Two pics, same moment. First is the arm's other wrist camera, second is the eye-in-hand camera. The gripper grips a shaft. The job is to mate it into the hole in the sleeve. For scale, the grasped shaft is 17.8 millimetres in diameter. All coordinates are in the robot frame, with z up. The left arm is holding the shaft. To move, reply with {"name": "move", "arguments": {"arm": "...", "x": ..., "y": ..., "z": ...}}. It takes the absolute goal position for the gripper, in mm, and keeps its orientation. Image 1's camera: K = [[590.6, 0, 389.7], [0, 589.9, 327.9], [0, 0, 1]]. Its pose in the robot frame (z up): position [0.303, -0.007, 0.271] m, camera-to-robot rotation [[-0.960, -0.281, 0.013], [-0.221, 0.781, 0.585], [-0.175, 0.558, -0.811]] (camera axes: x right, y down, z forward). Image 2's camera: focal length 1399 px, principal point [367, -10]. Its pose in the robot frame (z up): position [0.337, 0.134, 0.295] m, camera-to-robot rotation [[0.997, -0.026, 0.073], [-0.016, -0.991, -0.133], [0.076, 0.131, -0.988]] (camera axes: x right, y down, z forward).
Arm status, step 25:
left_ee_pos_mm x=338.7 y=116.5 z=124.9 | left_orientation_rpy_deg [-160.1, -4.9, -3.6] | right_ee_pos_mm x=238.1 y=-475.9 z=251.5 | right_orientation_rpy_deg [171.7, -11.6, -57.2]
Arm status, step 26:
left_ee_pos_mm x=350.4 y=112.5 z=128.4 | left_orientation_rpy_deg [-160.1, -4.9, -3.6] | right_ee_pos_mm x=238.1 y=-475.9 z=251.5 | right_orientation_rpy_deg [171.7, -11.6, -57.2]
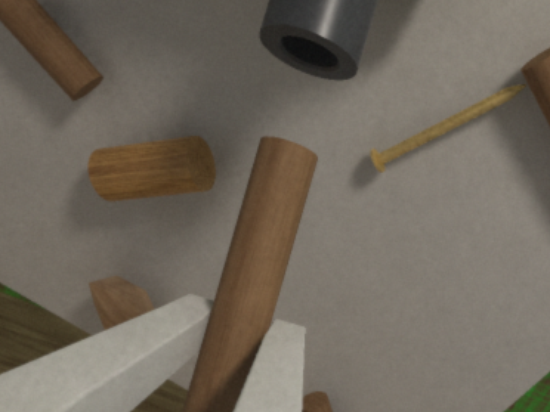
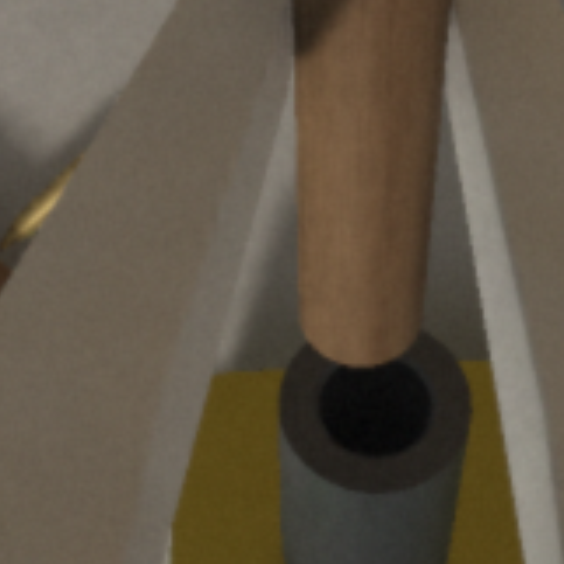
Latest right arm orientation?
[171.7, -11.6, -57.2]
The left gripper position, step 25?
x=338.7 y=116.5 z=124.9
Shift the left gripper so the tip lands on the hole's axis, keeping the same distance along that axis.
{"name": "move", "arguments": {"arm": "left", "x": 353.7, "y": 114.3, "z": 126.0}}
